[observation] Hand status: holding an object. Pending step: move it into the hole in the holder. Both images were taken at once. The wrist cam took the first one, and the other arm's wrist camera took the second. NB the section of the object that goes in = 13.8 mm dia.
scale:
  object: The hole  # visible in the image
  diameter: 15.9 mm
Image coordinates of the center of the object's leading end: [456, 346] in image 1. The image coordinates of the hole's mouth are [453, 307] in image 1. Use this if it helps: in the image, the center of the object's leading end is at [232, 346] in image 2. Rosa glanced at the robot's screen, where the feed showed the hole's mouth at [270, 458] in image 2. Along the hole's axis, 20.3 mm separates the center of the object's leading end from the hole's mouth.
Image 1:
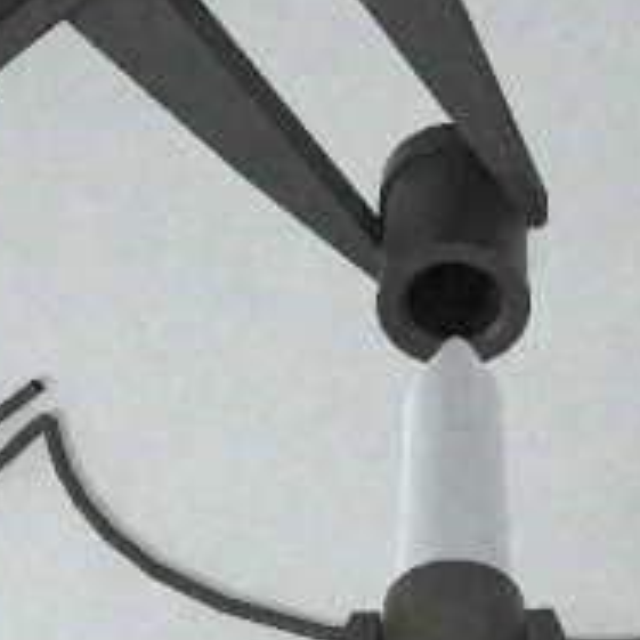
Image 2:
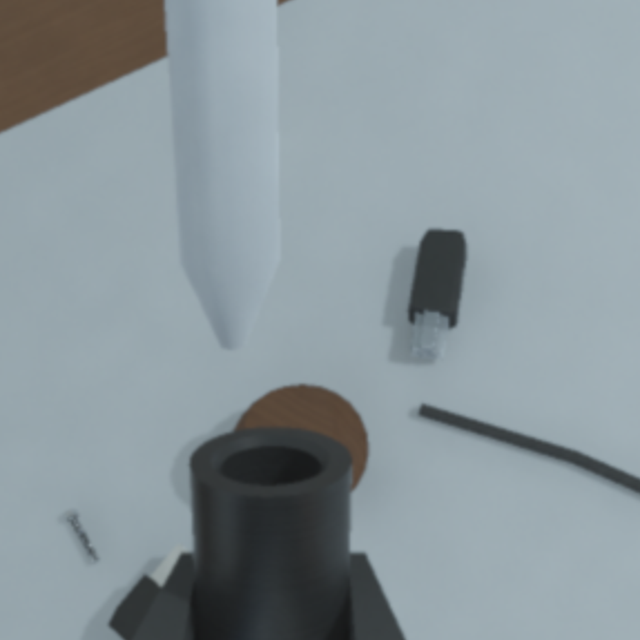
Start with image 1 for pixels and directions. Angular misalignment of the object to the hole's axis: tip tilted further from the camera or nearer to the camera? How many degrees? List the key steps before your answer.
Tip at [456, 346]
50 mm back along its center line: [454, 607]
If it were straight, that would be at [451, 607]
The difference has a component of 0.1 px nearer to the camera
At about 5.67 px/mm, that's 0.1 / 5.67 = 0.0 mm
Its tail end leans asin(0.0 / 50) = 0° that way
=> 0°
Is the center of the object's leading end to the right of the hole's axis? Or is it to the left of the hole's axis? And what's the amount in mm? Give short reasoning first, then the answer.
Tip at [456, 346], hole at [453, 307]
Gap along the axis ≈ 20.3 mm
Pushed straight in, it lands at [457, 269]
Its miss has a component of 3.2 px to the right
Scale that way ≈ 6.13 px/mm
Offset = 3.2 / 6.13 = 0.5 mm
=> Right, 0.5 mm
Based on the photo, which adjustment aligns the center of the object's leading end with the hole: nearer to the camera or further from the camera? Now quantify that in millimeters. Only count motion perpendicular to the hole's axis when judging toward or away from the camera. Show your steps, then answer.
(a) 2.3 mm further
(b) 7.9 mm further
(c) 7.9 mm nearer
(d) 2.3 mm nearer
Image 1: tip at [456, 346], hole at [453, 307]
Image 2: tip at [232, 346], hole at [270, 458]
Let g be the gap along the axis, d the offset away from image 1's camera, and s the offset to the right in image 1
s ≈ 0.5 mm
In image 1 it looks 5.7 mm out along the axis: 0.59 g + 0.81 d = 5.7
In image 2 it looks 16.0 mm out along the axis: 0.9 g + 0.33 d + 0.27 s = 16.0
Solving: g = 20.5 mm, d = -7.9 mm
=> b
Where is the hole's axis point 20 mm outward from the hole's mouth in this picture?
[451, 384]
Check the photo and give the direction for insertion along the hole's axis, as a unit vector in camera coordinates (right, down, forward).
[-0.01, -0.61, 0.79]
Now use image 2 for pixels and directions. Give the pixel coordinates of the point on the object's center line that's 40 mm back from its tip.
[222, 43]
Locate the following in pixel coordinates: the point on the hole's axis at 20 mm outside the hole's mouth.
[269, 336]
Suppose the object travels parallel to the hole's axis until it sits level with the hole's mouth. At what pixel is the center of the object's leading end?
[236, 474]
